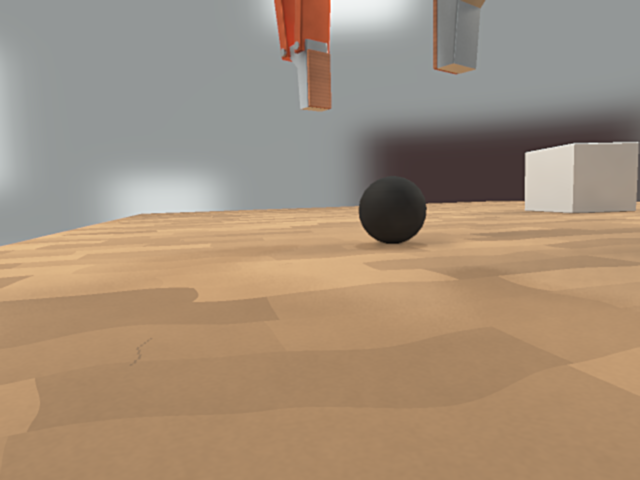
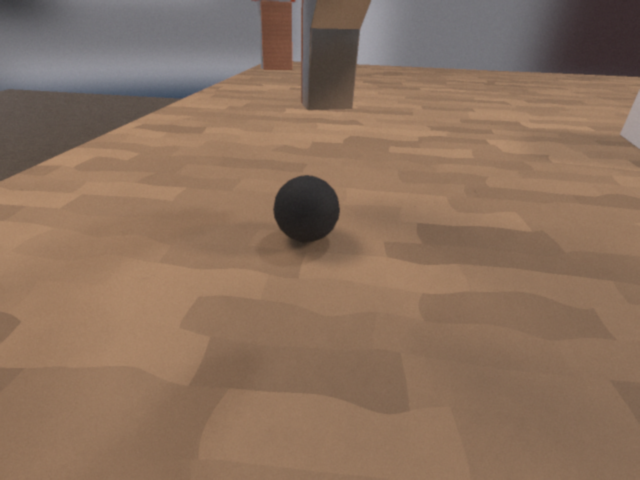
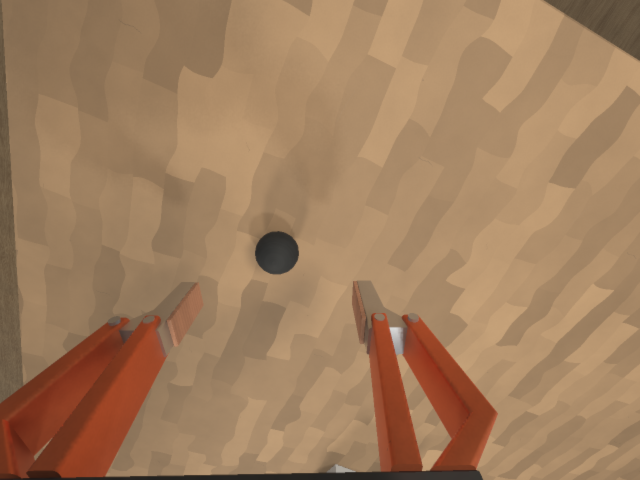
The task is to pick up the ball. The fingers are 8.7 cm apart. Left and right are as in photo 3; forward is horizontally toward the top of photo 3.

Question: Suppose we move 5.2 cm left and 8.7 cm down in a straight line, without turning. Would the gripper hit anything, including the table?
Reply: Yes.
